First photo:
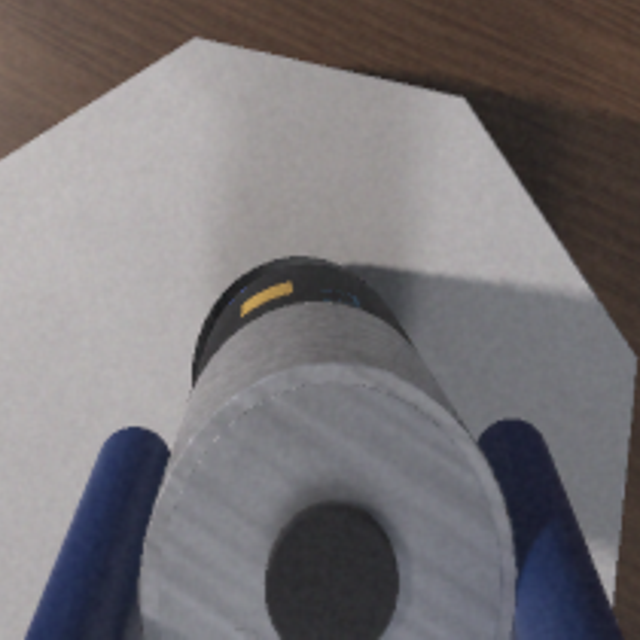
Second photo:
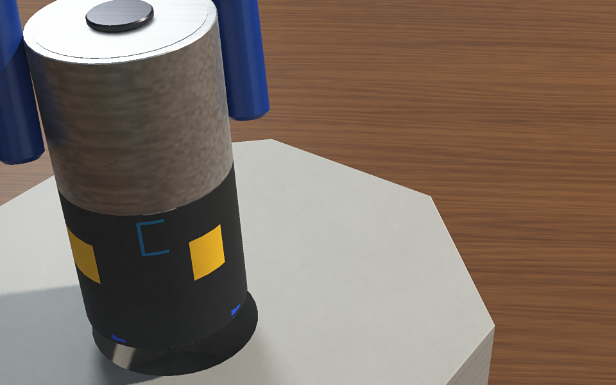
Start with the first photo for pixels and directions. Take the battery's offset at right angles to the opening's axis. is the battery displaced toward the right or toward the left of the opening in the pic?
toward the right
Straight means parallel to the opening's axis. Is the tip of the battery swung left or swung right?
It's swung left.
